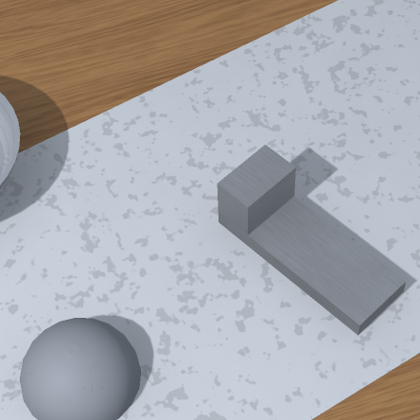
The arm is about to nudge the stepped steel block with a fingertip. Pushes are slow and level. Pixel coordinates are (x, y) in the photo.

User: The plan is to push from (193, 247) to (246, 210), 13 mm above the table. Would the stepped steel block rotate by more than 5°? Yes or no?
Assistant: Yes
